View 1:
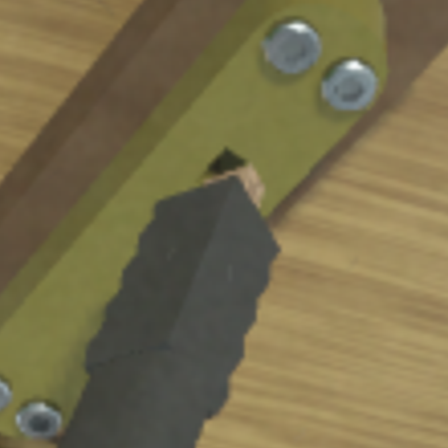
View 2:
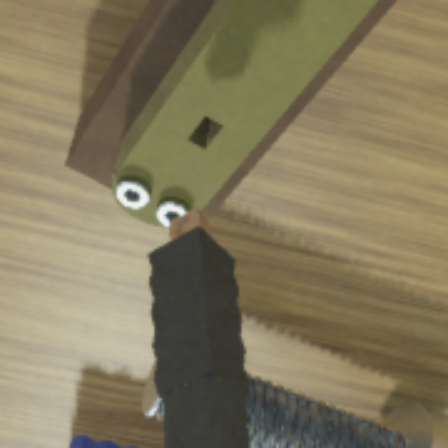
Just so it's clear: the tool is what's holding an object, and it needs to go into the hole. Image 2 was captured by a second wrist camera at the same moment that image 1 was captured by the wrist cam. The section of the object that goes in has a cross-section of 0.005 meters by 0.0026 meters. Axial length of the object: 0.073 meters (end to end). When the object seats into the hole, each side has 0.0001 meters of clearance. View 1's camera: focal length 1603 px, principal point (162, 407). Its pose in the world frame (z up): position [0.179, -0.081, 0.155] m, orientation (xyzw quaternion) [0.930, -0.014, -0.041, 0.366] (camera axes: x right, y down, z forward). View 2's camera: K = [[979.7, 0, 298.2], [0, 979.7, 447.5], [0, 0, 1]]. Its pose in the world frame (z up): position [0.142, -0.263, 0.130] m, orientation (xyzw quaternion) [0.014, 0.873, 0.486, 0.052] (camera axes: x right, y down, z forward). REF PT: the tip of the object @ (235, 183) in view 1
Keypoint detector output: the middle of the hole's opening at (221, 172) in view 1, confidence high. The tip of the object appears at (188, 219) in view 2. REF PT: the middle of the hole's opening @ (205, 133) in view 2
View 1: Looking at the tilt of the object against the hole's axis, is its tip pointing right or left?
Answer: right
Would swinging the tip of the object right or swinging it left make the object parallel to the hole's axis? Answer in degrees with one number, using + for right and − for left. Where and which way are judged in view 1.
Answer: -11.1
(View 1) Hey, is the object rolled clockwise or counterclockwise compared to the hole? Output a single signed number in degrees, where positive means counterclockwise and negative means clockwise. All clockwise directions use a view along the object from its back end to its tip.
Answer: -24.8
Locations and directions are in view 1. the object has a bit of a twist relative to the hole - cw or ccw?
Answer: cw
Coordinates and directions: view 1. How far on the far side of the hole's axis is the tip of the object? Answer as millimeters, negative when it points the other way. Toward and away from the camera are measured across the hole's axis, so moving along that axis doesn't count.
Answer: -6
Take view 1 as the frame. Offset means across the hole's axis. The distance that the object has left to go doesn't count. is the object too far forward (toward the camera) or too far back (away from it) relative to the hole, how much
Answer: too far forward, 6 mm
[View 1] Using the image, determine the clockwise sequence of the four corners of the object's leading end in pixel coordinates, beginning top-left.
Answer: (205, 179), (252, 163), (265, 186), (218, 202)
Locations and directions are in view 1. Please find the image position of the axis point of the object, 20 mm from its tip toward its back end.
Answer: (181, 314)
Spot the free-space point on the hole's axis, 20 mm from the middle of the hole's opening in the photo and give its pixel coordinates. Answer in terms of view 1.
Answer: (212, 299)
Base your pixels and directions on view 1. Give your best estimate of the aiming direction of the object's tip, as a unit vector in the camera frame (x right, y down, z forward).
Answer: [0.26, -0.65, 0.72]
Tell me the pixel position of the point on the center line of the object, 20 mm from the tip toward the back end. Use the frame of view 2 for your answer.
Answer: (198, 333)
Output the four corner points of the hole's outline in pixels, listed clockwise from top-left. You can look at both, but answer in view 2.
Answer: (205, 115), (223, 126), (205, 149), (187, 139)
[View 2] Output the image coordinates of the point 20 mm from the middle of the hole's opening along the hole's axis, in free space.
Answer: (185, 239)
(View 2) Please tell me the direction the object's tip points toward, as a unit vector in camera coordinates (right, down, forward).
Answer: [-0.12, -0.85, 0.51]
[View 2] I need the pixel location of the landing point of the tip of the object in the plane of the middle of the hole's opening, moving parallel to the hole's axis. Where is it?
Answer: (198, 166)
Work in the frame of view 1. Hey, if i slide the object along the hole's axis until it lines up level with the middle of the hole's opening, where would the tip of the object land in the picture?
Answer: (238, 120)
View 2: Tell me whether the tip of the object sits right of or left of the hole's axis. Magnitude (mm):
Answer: 0 mm
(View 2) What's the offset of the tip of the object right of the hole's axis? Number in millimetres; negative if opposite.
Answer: 0
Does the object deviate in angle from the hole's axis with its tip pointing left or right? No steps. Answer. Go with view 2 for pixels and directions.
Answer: left
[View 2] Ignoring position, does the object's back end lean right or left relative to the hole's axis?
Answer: right
